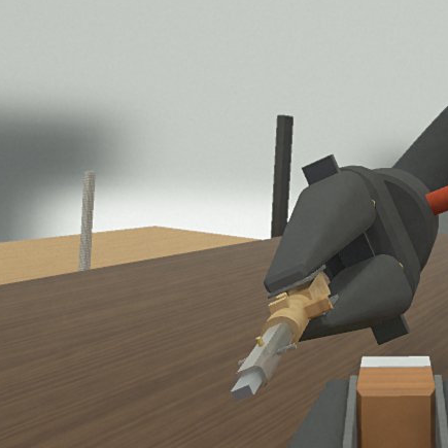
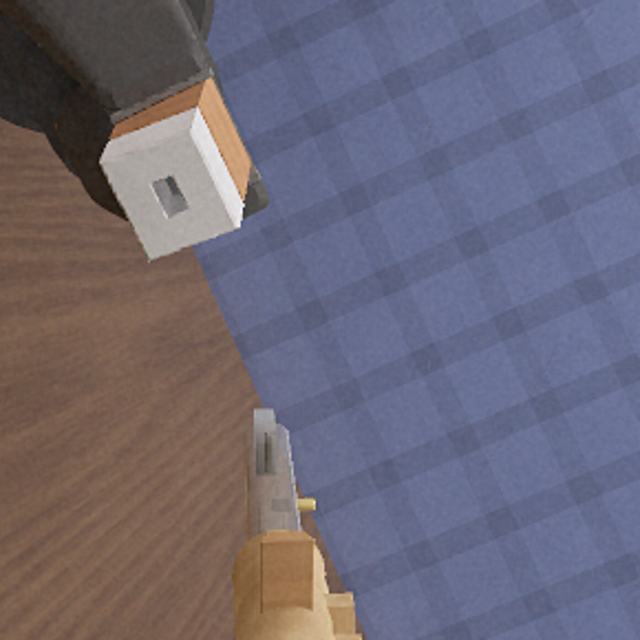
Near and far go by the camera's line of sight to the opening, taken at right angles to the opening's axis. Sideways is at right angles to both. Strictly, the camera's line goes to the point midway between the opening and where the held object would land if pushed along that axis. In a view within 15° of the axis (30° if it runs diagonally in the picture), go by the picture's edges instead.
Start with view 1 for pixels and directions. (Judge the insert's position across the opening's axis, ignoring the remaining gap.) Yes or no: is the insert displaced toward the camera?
No
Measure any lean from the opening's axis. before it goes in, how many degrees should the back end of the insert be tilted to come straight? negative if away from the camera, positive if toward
-8°
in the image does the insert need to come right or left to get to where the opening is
right
